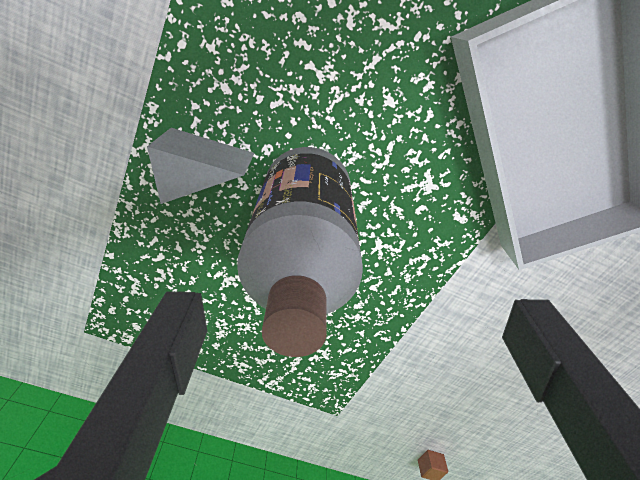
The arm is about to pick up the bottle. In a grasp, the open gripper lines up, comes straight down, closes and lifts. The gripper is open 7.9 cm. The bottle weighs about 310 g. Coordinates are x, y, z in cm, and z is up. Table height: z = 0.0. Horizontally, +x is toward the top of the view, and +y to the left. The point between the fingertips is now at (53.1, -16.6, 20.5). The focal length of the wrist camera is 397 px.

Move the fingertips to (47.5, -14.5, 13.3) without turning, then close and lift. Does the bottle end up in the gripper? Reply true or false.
true

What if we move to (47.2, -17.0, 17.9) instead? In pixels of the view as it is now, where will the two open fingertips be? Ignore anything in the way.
(255, 384) and (456, 388)

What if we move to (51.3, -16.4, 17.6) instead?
(230, 295) and (457, 300)

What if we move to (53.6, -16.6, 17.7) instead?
(225, 241) and (475, 246)

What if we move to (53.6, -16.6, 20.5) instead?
(201, 296) and (512, 303)

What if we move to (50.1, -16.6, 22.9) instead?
(198, 468) and (515, 474)

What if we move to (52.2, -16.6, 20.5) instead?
(209, 338) and (499, 344)

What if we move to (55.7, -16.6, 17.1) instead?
(221, 170) and (482, 176)
